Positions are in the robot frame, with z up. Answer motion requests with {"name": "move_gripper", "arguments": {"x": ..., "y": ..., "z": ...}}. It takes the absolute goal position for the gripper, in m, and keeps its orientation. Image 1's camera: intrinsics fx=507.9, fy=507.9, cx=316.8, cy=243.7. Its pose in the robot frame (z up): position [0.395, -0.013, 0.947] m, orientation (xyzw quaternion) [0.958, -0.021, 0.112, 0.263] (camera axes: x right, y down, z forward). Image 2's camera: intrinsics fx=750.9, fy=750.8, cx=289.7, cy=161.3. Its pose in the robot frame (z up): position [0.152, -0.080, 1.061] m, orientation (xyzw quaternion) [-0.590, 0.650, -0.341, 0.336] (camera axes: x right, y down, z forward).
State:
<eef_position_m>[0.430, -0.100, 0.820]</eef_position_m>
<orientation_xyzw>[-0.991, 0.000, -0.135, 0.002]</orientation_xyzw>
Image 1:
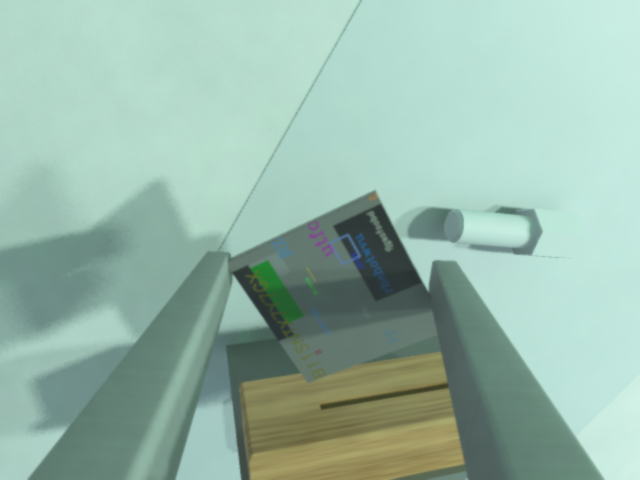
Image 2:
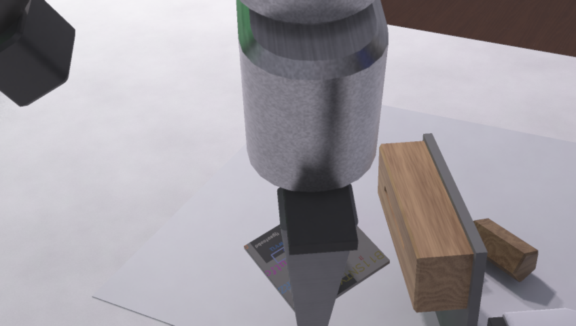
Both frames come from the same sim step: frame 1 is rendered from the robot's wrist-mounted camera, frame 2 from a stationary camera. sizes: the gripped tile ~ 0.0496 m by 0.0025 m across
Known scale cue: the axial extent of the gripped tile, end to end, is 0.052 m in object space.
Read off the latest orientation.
[-0.991, 0.000, -0.135, 0.002]

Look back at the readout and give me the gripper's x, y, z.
[0.430, -0.100, 0.820]
